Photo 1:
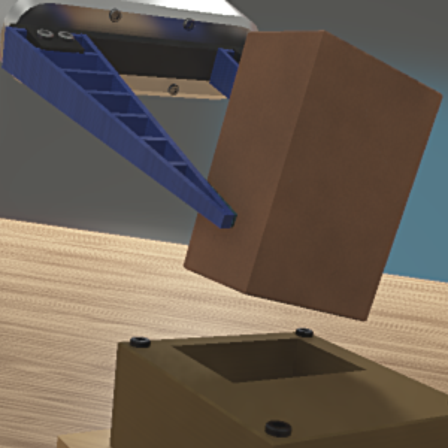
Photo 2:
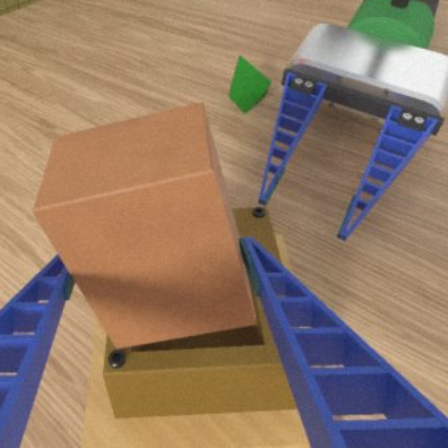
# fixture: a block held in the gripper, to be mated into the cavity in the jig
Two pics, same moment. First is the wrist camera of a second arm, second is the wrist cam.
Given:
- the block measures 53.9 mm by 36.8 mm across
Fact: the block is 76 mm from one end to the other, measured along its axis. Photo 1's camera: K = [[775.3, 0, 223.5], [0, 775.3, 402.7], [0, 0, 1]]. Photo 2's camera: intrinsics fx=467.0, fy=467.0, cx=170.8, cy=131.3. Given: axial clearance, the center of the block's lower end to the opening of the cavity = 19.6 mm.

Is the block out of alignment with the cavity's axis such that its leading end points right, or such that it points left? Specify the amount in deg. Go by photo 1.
9° left
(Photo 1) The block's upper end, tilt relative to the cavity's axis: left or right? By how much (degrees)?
9° right
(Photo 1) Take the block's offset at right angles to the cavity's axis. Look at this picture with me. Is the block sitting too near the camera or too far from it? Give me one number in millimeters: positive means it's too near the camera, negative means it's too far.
-8.5 mm
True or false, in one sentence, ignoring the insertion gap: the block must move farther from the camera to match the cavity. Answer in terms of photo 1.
False, it must not move farther from the camera.
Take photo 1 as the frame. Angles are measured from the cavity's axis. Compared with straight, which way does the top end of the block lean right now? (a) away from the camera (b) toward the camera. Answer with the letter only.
a
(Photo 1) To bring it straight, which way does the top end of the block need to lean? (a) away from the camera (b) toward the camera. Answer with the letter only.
b
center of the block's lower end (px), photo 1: (275, 295)
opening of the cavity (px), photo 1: (269, 358)
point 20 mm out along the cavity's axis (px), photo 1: (277, 300)
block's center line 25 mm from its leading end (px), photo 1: (297, 222)
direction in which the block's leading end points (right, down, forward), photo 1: [-0.28, 0.93, 0.23]
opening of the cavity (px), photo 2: (194, 307)
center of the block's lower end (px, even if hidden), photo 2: (183, 295)
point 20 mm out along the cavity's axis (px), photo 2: (193, 279)
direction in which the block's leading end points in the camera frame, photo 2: [0.26, 0.79, 0.56]
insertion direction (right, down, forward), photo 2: [0.06, 0.81, 0.58]
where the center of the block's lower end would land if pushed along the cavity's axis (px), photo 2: (185, 323)
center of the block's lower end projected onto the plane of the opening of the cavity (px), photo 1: (267, 350)
